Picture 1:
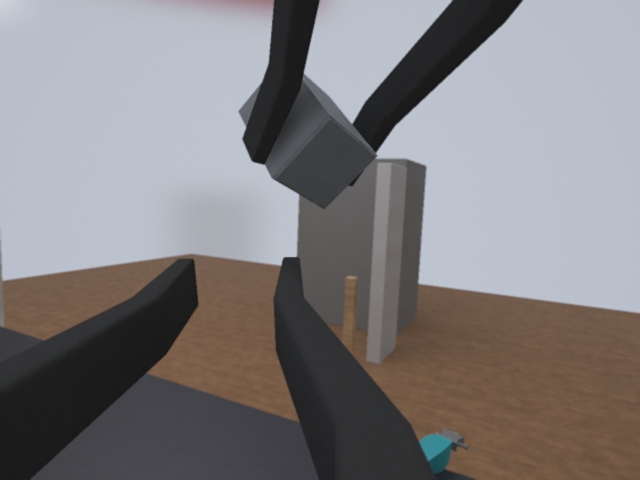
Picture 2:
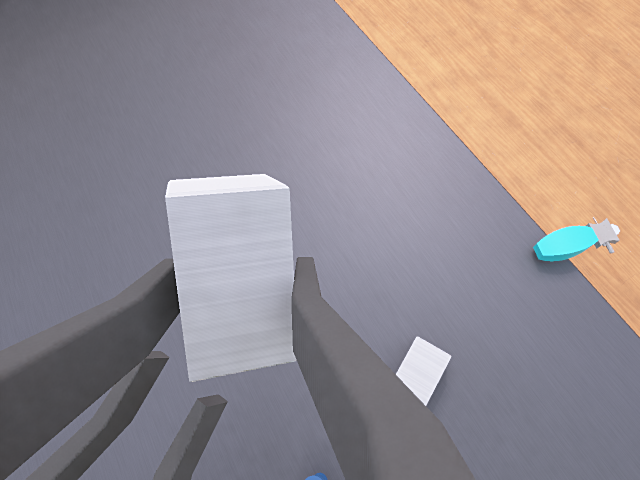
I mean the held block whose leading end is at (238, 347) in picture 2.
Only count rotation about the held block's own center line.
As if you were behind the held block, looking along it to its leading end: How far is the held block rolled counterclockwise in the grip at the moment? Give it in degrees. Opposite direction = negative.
17
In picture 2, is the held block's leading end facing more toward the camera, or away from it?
away
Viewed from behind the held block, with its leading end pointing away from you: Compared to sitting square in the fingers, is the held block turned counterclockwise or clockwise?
counterclockwise
